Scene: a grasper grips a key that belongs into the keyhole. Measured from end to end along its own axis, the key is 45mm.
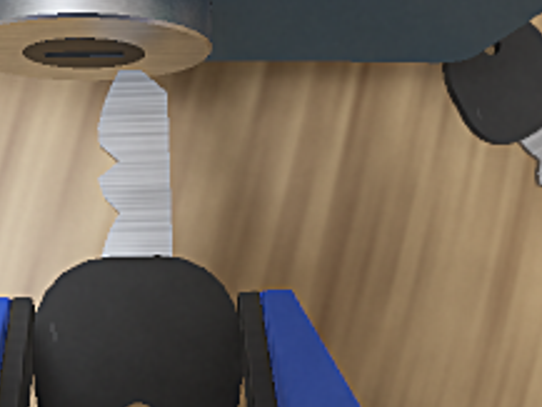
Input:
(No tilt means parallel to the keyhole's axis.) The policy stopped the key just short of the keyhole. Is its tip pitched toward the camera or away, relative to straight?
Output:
Its tip is pitched away from the camera.
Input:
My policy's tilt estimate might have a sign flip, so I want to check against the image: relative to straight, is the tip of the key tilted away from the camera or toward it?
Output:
The tip is tilted away from the camera.
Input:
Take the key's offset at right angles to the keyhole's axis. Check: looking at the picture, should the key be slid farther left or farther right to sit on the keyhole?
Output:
Farther left
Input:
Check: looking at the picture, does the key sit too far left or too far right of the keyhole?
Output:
Too far right
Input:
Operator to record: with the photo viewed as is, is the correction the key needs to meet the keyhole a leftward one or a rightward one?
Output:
Leftward
